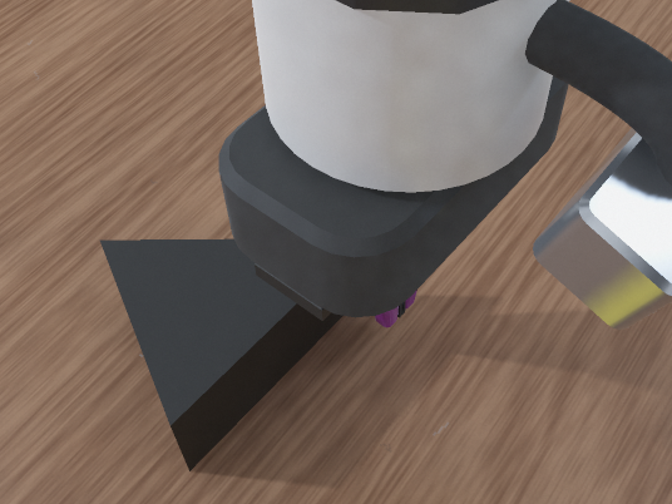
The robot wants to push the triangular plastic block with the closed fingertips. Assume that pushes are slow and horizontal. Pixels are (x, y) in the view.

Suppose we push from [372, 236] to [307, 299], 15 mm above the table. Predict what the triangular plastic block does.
It slides, and turns clockwise by about 25° (seen from above).
